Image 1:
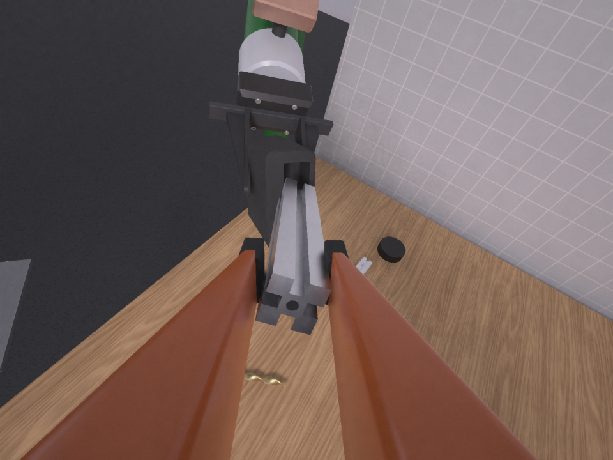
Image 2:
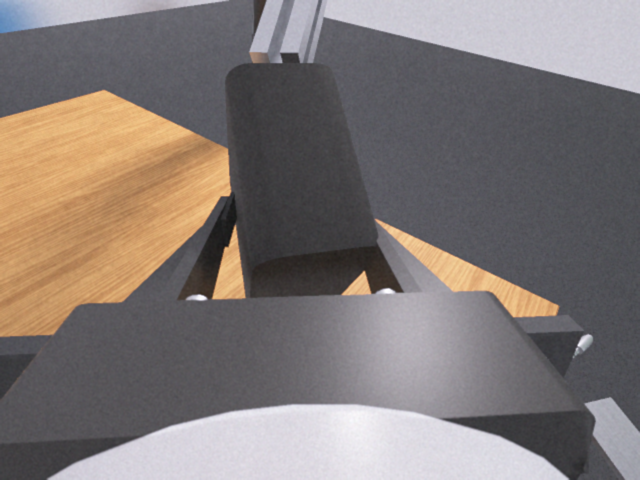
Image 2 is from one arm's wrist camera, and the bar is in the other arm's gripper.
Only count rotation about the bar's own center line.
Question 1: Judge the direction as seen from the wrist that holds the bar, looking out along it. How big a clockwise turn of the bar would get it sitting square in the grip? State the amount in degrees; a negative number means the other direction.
-17
